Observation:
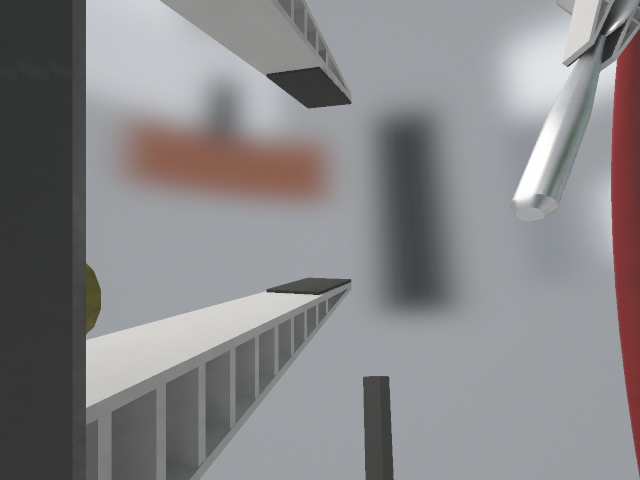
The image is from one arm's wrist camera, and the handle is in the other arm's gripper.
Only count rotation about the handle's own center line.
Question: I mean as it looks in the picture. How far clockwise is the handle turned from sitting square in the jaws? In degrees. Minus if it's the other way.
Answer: 15
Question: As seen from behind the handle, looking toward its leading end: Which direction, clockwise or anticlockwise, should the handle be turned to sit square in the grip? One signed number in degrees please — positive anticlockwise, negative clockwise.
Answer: -15
